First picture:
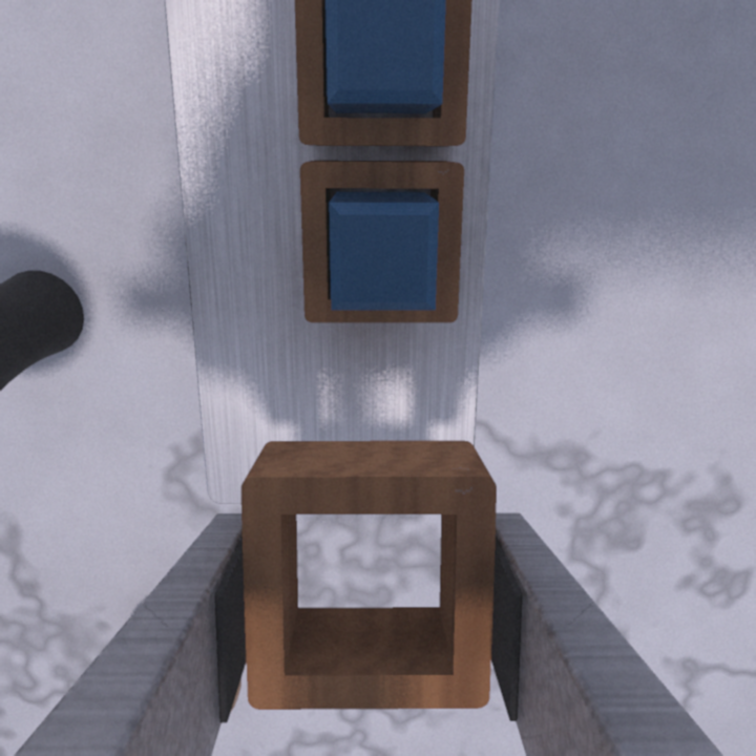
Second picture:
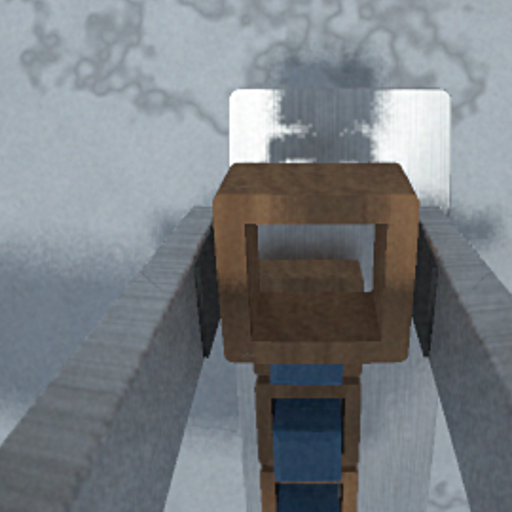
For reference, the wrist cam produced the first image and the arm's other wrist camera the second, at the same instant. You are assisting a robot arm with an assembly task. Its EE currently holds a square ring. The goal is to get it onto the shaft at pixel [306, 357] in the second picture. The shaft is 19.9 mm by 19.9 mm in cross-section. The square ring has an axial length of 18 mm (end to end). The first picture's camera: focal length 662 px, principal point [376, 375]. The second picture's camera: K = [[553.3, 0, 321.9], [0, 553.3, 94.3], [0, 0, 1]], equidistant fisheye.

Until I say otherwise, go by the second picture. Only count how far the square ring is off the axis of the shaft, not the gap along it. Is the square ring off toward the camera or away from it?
toward

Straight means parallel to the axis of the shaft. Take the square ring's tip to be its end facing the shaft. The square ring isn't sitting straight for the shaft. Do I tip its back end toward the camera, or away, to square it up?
Toward

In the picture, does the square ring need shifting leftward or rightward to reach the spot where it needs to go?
It needs shifting leftward.
